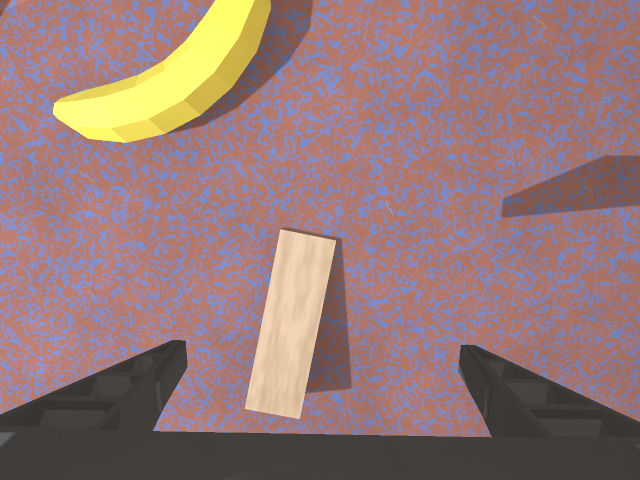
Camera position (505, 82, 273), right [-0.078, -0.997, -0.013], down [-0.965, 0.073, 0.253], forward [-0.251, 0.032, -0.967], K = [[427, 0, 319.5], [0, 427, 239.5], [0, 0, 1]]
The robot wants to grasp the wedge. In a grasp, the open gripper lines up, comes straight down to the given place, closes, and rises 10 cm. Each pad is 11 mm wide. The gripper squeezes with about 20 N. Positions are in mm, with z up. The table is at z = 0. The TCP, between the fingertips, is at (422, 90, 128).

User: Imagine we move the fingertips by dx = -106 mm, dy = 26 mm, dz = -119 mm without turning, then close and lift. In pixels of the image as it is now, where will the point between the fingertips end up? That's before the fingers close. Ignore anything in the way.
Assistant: (298, 405)

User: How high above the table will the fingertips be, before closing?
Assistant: 9 mm

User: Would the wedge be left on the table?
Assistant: Yes.

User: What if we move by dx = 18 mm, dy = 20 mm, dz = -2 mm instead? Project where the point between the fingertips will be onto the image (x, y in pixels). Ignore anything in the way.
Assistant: (265, 313)

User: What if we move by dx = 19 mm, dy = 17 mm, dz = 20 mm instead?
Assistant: (264, 338)

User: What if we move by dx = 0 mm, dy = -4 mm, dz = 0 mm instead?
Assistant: (332, 355)

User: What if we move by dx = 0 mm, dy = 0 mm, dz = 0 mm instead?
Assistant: (322, 355)

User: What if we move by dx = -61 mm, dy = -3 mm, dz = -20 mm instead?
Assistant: (339, 453)

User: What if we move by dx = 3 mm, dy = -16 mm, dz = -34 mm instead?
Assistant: (358, 309)

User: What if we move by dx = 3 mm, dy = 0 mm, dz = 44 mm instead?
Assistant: (320, 427)

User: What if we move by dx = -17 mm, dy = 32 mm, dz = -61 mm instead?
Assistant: (265, 328)
